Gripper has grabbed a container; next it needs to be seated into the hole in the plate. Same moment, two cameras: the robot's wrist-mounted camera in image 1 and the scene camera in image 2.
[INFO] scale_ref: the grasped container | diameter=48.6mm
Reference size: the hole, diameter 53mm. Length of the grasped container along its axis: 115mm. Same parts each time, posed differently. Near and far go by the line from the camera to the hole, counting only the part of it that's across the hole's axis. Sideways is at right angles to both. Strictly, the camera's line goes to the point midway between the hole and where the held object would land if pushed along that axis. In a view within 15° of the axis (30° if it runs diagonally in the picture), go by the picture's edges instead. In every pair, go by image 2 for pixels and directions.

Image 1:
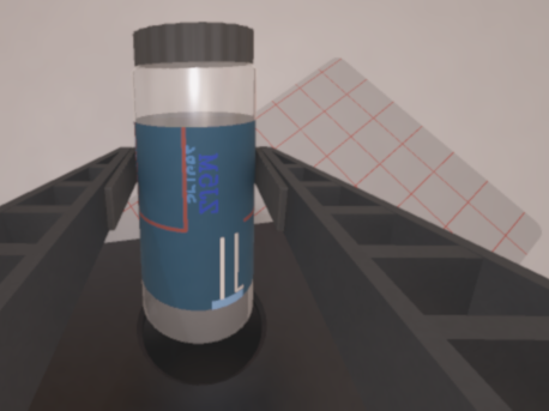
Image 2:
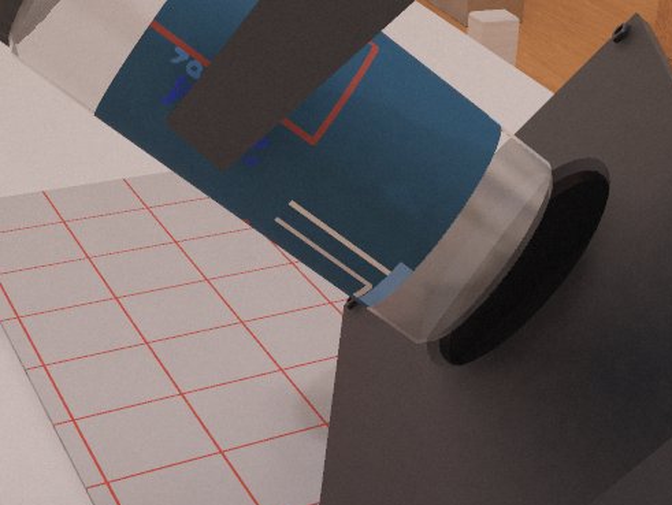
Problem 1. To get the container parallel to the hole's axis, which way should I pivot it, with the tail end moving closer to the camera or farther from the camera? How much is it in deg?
5 degrees closer
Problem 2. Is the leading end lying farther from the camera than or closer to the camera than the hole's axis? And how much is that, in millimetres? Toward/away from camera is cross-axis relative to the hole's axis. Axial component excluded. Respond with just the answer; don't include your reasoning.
0.4 mm farther

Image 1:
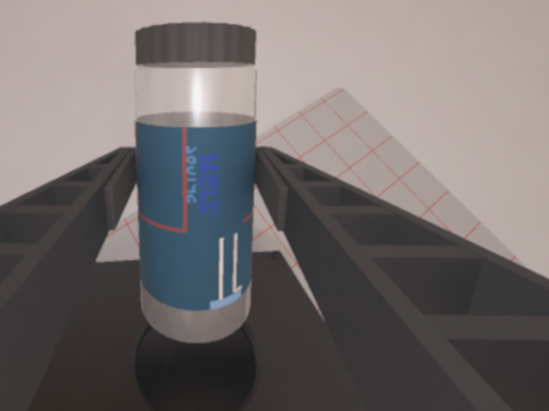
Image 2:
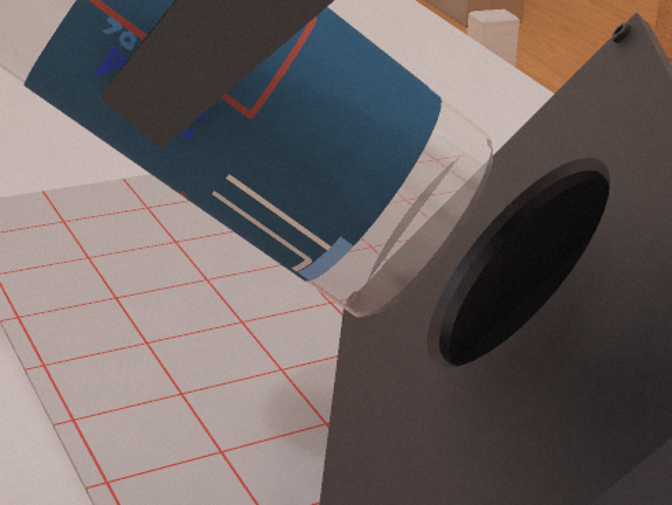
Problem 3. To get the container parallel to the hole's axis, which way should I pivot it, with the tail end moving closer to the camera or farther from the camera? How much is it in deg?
1 degree closer
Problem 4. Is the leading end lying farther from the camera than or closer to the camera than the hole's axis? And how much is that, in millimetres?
3.4 mm farther

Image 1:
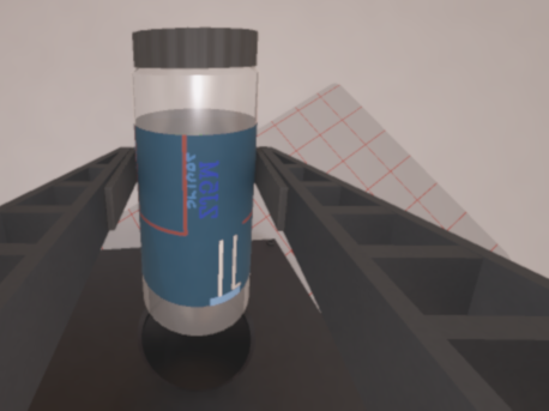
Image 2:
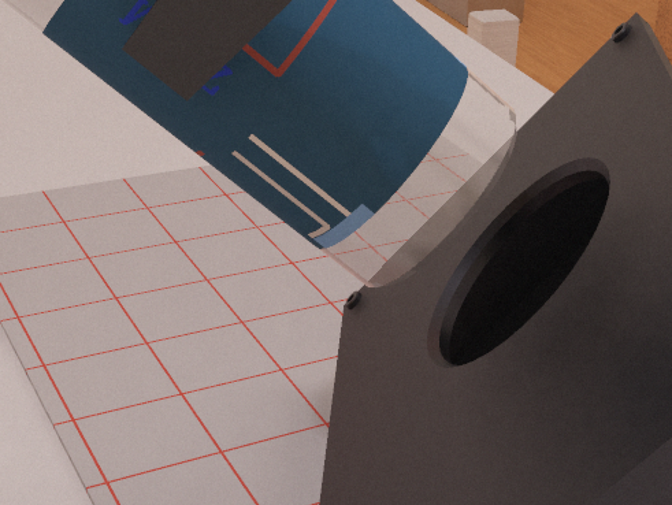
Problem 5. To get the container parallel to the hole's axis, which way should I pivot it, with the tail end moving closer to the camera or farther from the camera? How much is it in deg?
0 degrees
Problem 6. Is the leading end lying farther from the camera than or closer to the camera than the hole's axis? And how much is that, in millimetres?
0.0 mm

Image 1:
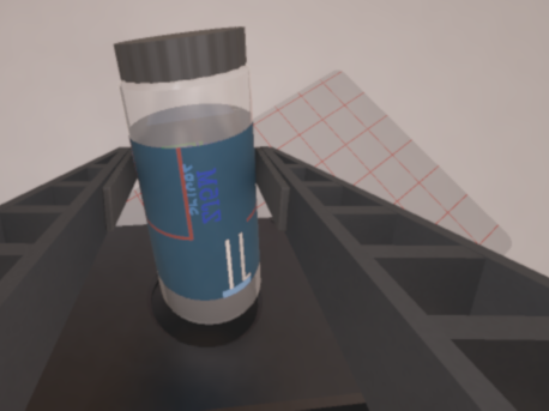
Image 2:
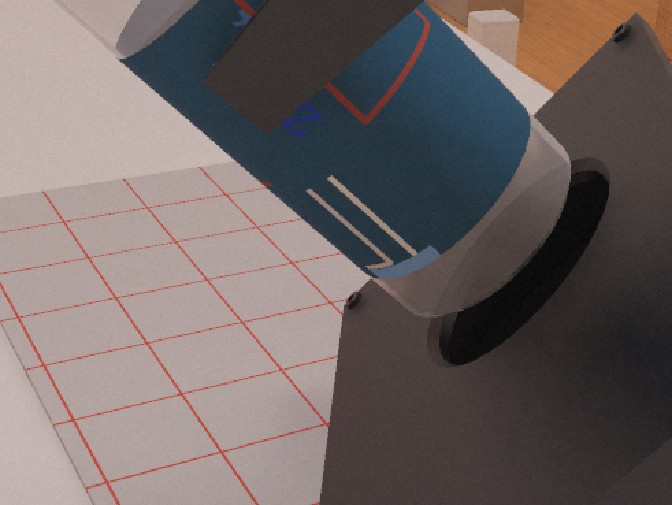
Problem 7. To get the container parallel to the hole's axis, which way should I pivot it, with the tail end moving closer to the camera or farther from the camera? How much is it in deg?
8 degrees farther
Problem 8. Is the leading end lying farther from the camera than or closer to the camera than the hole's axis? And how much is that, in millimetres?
2.8 mm farther

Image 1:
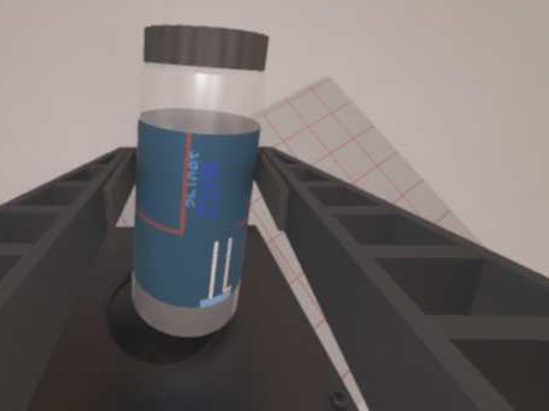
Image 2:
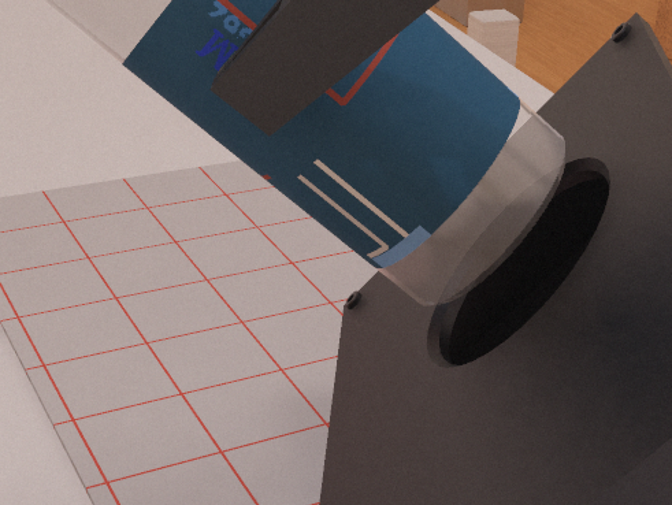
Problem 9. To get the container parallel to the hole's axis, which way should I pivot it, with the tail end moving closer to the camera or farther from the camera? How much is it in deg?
2 degrees closer
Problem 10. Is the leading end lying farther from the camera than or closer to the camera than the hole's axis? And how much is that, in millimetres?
8.5 mm farther
